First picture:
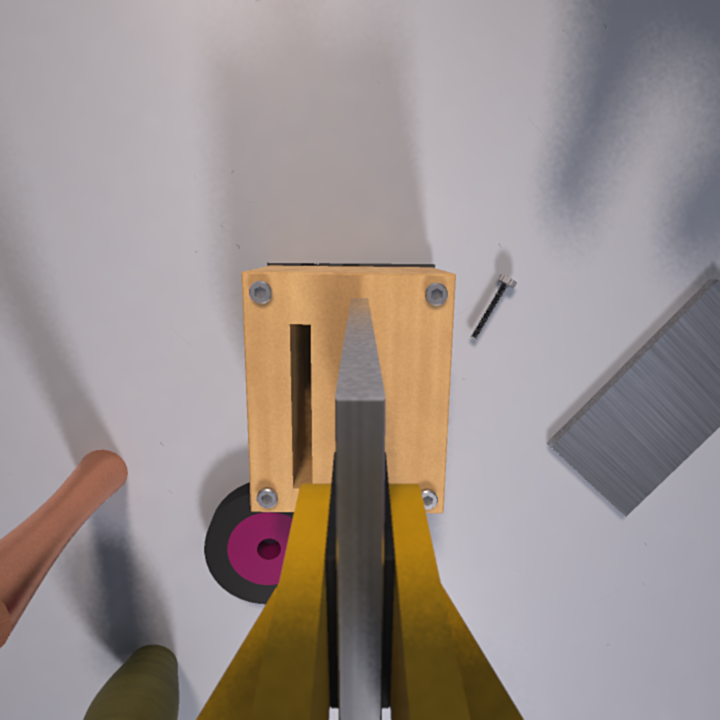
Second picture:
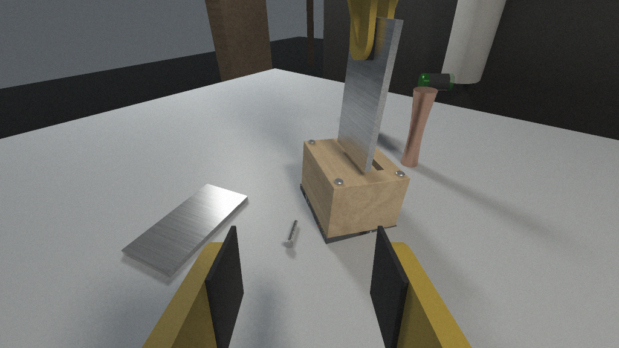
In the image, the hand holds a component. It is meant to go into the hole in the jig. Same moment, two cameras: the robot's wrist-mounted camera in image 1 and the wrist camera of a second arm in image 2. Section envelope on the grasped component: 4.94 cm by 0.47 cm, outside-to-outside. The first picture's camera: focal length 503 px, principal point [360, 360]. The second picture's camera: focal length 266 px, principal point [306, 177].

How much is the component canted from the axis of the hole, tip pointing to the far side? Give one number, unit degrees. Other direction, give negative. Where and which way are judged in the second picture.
0
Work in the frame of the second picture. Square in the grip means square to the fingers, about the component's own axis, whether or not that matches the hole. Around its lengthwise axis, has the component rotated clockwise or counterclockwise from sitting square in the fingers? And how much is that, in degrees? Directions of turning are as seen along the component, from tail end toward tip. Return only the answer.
0 degrees
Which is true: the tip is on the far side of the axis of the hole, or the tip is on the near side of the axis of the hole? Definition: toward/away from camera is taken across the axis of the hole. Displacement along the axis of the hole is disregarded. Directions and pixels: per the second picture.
Near side
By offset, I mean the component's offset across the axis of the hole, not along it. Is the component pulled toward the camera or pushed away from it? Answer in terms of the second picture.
pulled
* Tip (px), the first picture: [359, 386]
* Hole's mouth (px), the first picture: [301, 409]
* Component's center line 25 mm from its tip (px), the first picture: [359, 415]
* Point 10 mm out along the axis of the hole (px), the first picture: [297, 420]
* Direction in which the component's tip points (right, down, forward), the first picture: [0.00, -0.22, 0.98]
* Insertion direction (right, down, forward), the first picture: [0.00, -0.22, 0.98]
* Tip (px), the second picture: [352, 155]
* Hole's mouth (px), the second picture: [365, 154]
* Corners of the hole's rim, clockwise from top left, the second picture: [349, 141], [355, 140], [384, 169], [377, 170]
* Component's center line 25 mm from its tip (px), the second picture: [357, 125]
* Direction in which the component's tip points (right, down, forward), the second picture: [-0.05, 0.83, 0.55]
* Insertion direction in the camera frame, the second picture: [-0.05, 0.83, 0.55]
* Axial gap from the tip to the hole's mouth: 5.5 mm
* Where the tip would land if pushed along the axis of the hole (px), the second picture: [351, 161]
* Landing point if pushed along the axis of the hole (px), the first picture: [359, 380]
